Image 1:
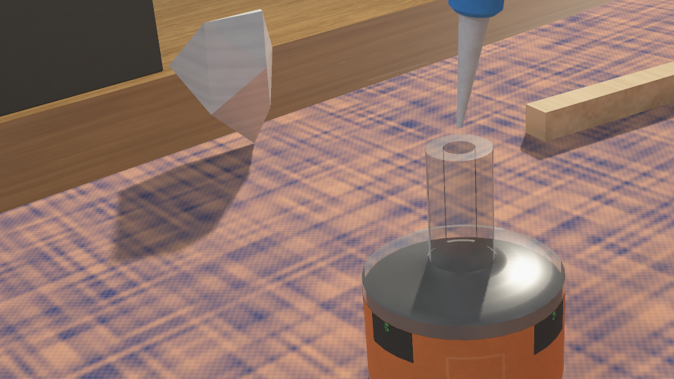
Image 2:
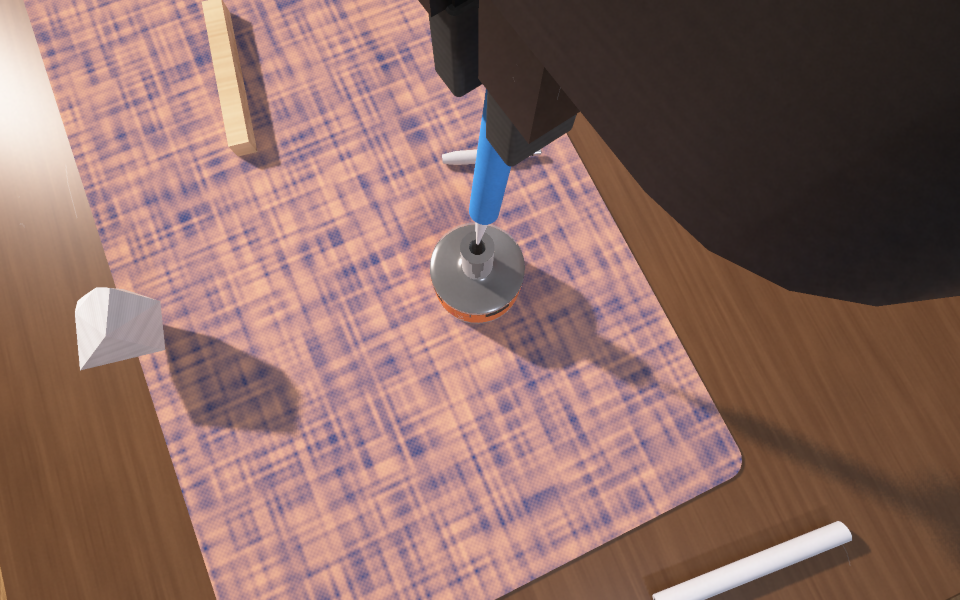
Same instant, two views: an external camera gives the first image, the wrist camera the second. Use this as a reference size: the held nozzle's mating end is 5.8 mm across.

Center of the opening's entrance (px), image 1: (459, 147)
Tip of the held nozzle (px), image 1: (459, 126)
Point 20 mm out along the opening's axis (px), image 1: (456, 48)
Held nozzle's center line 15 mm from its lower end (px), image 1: (469, 52)
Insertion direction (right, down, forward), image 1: [0.07, 0.90, 0.43]
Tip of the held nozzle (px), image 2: (477, 243)
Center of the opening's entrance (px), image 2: (477, 247)
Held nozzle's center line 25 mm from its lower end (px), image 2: (484, 209)
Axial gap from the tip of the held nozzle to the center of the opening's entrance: 4 mm
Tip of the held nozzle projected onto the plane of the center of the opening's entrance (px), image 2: (477, 246)
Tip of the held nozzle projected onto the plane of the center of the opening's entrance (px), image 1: (460, 147)
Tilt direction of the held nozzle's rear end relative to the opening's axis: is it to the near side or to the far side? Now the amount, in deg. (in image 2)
Far side, 7 degrees
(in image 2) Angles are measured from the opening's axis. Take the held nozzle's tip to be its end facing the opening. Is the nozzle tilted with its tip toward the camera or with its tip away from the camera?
It's tilted 7° with its tip toward the camera.
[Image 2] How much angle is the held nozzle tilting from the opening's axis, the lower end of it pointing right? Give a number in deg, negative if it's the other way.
-5
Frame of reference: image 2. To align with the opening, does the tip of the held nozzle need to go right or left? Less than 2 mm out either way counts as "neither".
neither
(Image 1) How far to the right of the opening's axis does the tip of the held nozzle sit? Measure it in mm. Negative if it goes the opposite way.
0
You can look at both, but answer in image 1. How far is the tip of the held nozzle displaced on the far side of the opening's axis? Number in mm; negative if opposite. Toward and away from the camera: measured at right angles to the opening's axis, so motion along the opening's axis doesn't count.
0
